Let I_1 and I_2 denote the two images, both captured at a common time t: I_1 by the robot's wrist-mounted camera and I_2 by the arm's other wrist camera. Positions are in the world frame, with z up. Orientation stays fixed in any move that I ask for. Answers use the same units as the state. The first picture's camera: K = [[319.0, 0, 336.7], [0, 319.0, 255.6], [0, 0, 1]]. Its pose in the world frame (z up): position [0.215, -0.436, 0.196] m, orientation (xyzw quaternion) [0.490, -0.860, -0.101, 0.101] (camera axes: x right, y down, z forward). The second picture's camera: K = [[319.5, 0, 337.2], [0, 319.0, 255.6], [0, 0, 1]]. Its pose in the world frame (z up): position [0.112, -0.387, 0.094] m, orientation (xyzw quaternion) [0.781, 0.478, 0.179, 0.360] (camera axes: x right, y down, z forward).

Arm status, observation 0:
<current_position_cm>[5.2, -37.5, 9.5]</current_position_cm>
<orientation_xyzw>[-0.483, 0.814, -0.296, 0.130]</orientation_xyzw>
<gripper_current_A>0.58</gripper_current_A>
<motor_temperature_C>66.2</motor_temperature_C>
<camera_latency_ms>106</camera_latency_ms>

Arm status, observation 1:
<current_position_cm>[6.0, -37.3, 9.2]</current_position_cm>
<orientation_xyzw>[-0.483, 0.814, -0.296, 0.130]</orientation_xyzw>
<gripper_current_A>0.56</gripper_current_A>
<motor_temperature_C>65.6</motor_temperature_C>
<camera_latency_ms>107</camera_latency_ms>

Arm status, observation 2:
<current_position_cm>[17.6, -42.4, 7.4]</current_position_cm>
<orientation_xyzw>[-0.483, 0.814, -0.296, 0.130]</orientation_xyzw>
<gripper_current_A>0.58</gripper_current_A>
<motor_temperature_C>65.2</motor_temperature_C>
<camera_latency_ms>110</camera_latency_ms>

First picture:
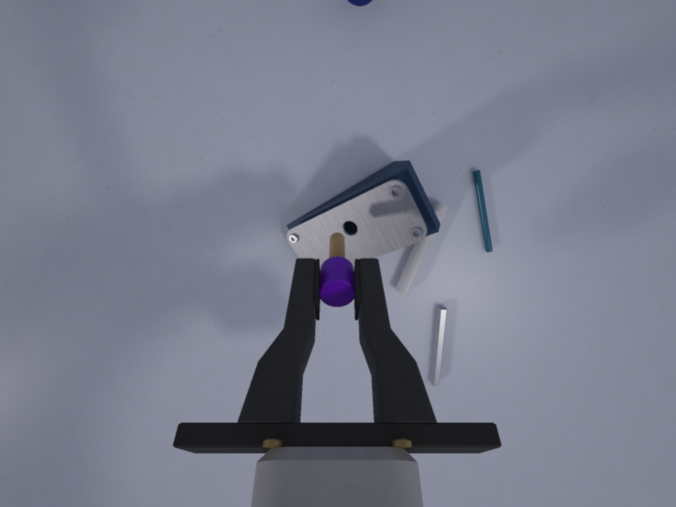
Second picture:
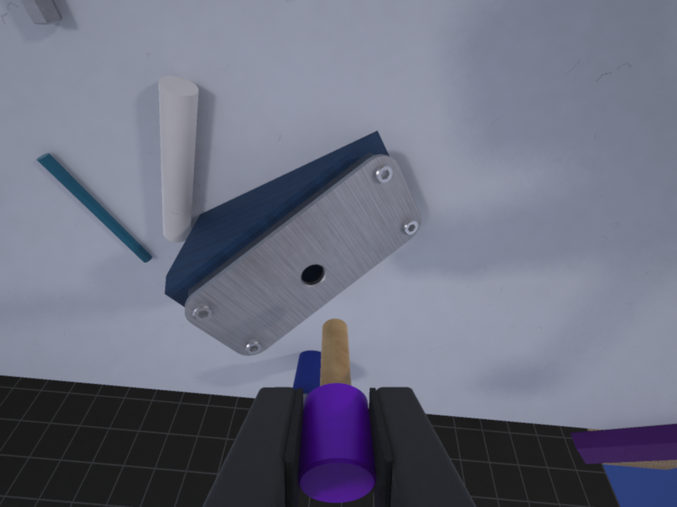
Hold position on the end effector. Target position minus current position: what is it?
[0.0, 0.0, 0.0]
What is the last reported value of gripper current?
0.58 A
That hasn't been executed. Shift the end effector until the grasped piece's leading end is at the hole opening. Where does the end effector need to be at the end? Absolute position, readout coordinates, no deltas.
[17.3, -43.2, 5.5]
